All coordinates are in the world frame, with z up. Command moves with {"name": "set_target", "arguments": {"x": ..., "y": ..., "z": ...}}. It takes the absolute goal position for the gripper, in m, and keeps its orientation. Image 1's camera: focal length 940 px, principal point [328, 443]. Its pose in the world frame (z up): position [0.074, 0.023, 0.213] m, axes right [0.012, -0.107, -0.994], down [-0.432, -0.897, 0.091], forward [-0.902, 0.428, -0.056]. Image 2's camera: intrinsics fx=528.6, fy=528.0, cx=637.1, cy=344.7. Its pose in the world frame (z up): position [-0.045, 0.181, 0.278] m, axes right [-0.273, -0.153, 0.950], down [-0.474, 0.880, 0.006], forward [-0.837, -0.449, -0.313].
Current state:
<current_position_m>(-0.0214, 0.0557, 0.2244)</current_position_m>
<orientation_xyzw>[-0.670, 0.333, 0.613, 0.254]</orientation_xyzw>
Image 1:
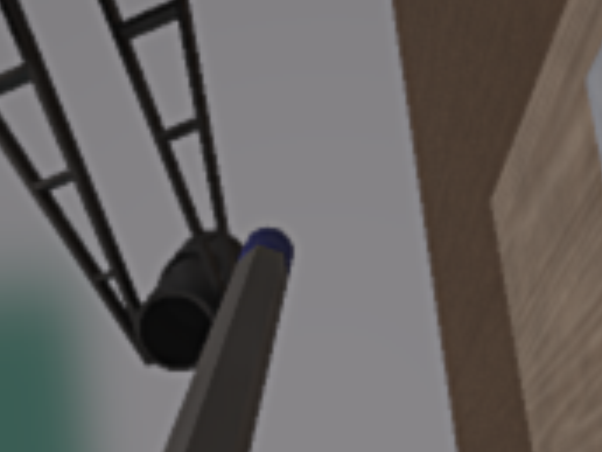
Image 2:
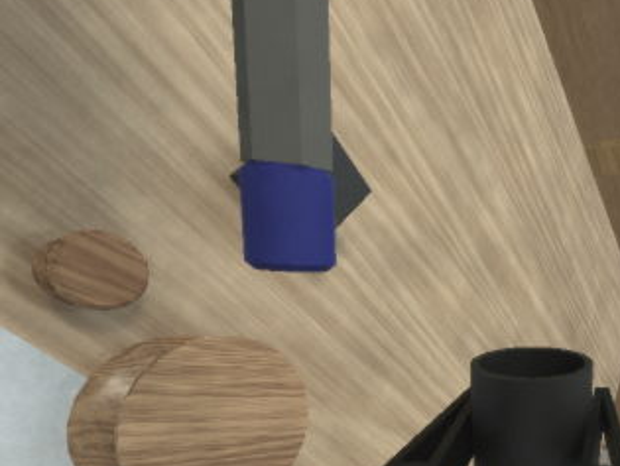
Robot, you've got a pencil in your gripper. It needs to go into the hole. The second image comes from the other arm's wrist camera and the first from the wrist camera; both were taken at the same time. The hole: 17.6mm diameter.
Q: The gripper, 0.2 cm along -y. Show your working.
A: Now at (-0.0214, 0.0557, 0.2244)
Move by (0.0000, -0.0020, 0.0000)
x: -0.0214 + 0.0000 = -0.0214
y: 0.0557 - 0.0020 = 0.0537
z: 0.2244 + 0.0000 = 0.2244
=> {"name": "set_target", "arguments": {"x": -0.0214, "y": 0.0537, "z": 0.2244}}

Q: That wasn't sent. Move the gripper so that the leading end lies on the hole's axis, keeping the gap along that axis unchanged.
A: {"name": "set_target", "arguments": {"x": -0.0394, "y": 0.0440, "z": 0.2497}}
